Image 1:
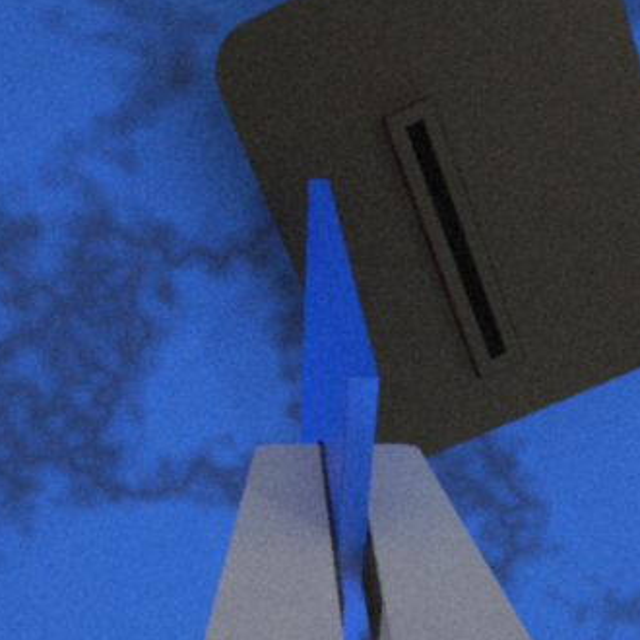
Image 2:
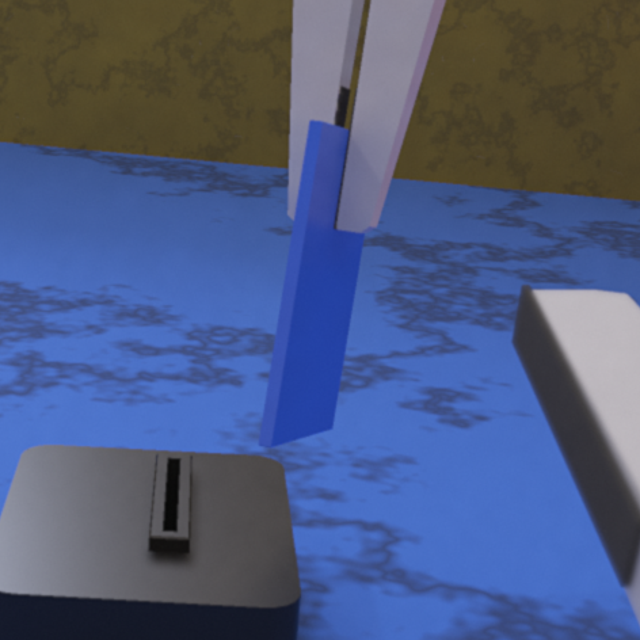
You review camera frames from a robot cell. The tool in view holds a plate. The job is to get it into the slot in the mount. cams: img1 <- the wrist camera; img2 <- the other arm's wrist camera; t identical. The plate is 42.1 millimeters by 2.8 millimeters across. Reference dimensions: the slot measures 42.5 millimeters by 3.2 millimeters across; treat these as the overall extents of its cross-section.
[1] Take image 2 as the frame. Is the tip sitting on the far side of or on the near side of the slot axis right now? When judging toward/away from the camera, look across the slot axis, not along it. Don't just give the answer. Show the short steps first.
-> Image 2: tip at [297, 437], slot at [172, 492]
Image 1: tip at [313, 314], slot at [458, 244]
Let g be the gap along the axis, d the offset away from image 2's camera, and s the offset to the right in image 2
s ≈ 27.4 mm
In image 2 it looks 13.7 mm out along the axis: 0.92 g + 0.39 d - 0.02 s = 13.7
In image 1 it looks 18.6 mm across the axis (down is positive): 0.71 d + 0.71 s = 18.6
Solving: g = 16.0 mm, d = -1.2 mm
=> Near side
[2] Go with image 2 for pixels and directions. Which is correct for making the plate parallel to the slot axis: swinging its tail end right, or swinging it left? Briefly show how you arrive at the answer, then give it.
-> Tip at [297, 437]
50 mm back along its center line: [333, 213]
If it were straight, that would be at [314, 216]
The difference has a component of 21.2 px right
At about 4.7 px/mm, that's 21.2 / 4.7 = 4.5 mm
Its tail end leans asin(4.5 / 50) = 5° that way, so its tip points left
=> Left
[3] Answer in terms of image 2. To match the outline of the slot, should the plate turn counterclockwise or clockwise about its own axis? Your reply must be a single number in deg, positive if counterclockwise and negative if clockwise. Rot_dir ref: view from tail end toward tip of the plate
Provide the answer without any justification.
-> 24
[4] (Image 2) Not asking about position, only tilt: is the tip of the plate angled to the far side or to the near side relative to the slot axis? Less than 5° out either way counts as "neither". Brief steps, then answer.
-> If it were straight, the plate would be seen about 69° from end-on
It's seen about 81° from end-on
Its tail end leans 81 - 69 = 12° to the far side, so its tip points to the near side
=> Near side
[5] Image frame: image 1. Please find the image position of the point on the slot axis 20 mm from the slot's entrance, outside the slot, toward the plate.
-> [486, 257]
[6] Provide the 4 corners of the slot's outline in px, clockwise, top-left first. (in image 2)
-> [167, 457], [180, 458], [177, 532], [162, 531]
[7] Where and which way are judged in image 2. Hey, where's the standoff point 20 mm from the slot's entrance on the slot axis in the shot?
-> [176, 410]
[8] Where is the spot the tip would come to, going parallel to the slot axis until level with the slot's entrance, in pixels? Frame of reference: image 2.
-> [292, 502]
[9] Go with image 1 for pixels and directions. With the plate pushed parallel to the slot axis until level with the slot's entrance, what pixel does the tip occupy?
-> [307, 299]
